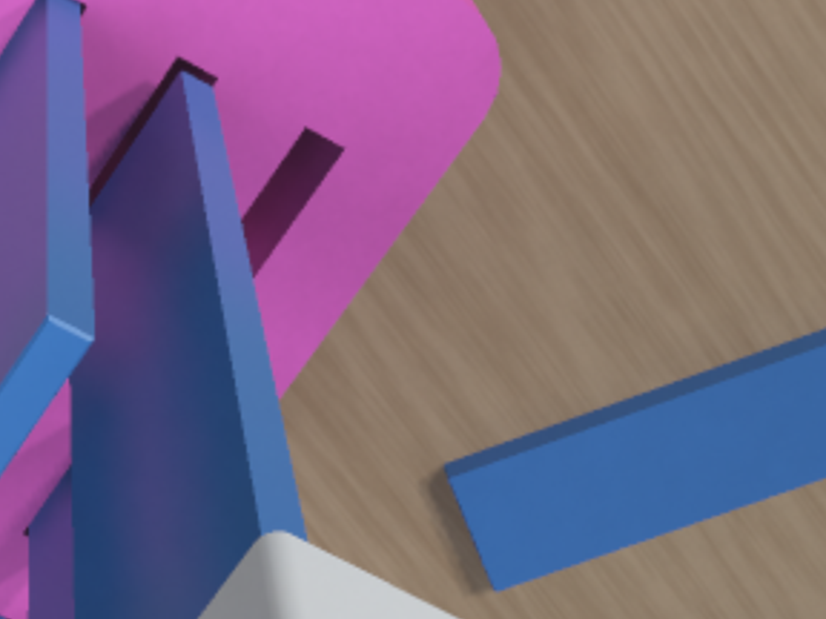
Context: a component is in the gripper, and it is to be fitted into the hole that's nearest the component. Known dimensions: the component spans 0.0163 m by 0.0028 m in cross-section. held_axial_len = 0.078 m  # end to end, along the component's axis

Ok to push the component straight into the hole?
Yes. It's lined up and straight, so guide it straight in.

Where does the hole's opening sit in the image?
(137, 157)

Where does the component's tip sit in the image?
(138, 165)

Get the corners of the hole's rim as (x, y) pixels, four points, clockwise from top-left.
(177, 55), (218, 78), (99, 255), (58, 234)

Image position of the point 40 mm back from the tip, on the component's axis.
(172, 484)

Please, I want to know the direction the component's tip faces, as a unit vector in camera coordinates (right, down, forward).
[-0.02, -0.34, 0.94]

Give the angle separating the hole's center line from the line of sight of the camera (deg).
25.5°

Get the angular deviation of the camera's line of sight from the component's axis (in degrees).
25.8°

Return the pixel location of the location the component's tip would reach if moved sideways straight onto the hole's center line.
(138, 167)

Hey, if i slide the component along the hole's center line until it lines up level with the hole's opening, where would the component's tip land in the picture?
(137, 155)

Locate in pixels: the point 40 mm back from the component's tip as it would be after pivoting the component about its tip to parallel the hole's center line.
(172, 484)
